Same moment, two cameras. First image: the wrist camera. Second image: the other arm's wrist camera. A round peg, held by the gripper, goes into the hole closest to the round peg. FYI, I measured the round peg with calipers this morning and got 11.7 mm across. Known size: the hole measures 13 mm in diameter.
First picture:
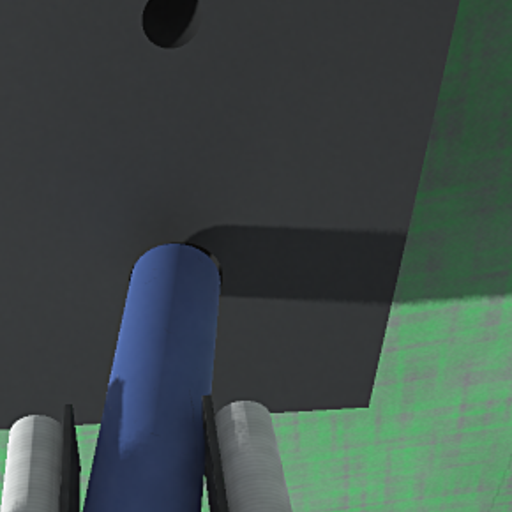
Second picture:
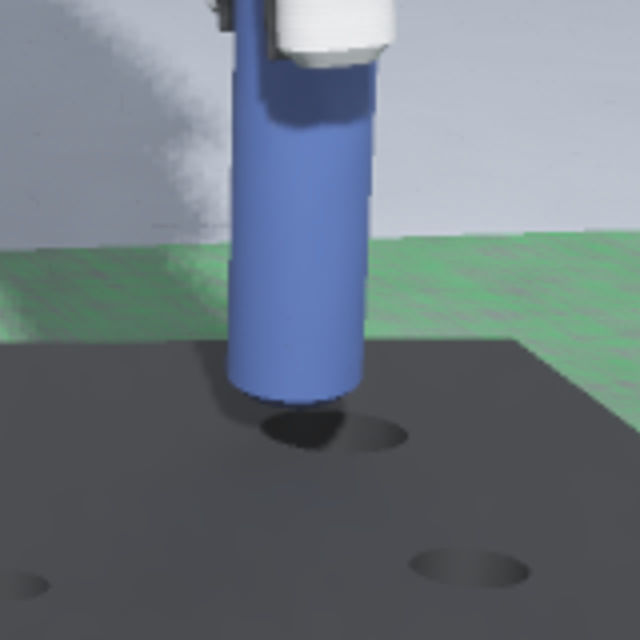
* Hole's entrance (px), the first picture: [175, 281]
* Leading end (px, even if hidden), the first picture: [176, 277]
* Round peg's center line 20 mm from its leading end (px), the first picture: [162, 373]
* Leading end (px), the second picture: [293, 386]
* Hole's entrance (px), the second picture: [333, 430]
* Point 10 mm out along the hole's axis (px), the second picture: [341, 319]
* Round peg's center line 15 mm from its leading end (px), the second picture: [299, 223]
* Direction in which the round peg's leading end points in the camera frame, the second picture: [-0.03, 0.87, 0.50]
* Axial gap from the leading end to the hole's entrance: 4 mm
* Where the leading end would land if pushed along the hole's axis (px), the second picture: [290, 432]
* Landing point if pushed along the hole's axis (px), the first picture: [174, 258]

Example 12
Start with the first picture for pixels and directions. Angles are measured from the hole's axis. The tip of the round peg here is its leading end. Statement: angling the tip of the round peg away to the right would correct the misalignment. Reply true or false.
false

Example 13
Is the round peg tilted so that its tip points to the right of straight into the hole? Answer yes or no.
yes

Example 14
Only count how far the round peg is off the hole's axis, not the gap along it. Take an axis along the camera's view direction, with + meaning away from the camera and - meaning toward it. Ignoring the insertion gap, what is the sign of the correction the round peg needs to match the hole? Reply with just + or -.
+

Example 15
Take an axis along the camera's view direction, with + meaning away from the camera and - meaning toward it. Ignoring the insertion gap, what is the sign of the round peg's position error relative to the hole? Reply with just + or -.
-

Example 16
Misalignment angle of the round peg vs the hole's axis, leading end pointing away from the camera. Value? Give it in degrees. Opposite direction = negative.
5

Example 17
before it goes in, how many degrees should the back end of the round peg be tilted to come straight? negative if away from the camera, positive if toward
-5°
